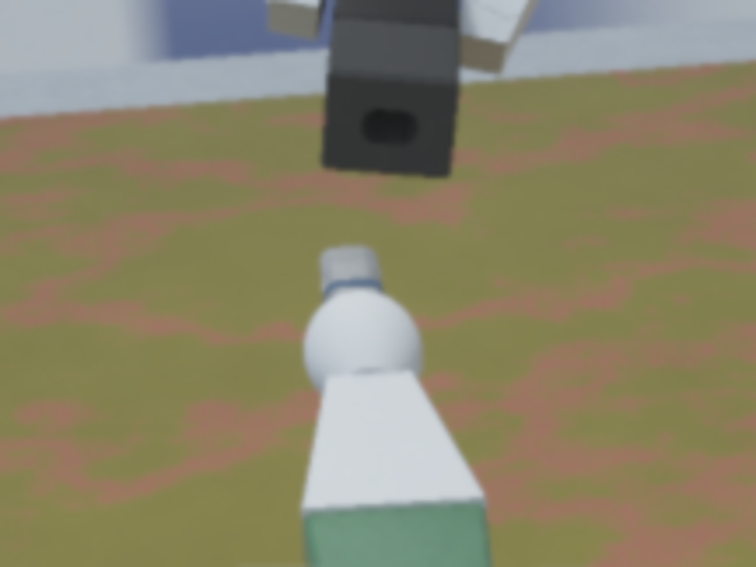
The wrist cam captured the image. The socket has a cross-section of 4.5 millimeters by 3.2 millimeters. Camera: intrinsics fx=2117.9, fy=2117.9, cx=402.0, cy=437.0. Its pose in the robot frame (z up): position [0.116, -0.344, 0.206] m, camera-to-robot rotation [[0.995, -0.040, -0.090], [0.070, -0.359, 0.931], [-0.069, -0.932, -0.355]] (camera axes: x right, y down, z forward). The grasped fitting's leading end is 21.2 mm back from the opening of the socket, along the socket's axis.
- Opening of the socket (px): [389, 127]
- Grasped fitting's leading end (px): [348, 263]
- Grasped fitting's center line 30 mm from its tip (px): [386, 491]
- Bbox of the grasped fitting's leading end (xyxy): [319, 245, 377, 281]
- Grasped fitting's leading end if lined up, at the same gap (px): [380, 277]
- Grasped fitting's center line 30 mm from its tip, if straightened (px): [326, 541]
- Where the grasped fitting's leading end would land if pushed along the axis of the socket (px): [360, 114]

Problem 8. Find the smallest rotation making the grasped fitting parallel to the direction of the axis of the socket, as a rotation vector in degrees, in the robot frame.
[6, 2, -7]

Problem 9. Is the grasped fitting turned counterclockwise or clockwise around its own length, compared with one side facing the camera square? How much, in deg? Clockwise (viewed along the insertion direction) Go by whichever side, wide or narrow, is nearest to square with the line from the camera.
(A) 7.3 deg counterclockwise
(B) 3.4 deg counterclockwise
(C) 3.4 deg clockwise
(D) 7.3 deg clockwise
D

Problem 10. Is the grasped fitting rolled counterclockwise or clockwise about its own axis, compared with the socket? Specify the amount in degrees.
Counterclockwise, 4.8 deg

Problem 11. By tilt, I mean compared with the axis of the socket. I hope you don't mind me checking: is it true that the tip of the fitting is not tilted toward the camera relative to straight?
Yes

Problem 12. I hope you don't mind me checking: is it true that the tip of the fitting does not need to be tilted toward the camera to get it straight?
No

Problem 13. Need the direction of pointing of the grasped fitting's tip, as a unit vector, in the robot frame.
[-0.15, 0.97, 0.19]

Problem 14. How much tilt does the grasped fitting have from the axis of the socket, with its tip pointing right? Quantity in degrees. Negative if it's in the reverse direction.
-6.5

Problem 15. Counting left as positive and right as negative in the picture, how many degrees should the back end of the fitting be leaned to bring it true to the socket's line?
6.5°

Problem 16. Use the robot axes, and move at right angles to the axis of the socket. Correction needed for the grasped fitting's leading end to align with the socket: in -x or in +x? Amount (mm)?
+x, 2 mm

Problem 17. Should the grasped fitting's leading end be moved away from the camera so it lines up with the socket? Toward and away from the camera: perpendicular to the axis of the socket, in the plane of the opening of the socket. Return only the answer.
Yes
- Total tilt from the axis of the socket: 9.9 deg
